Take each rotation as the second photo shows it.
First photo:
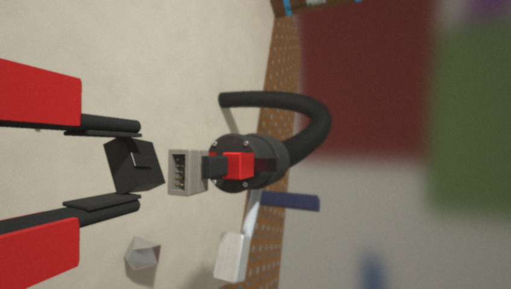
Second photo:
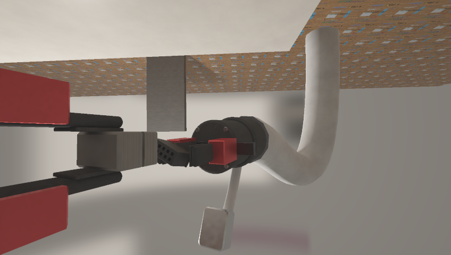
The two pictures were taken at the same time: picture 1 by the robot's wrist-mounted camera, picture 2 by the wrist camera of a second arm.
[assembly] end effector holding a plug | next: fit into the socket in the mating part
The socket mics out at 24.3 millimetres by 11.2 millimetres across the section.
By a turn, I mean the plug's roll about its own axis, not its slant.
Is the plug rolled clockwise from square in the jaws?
yes

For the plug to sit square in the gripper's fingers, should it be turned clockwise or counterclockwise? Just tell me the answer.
counterclockwise
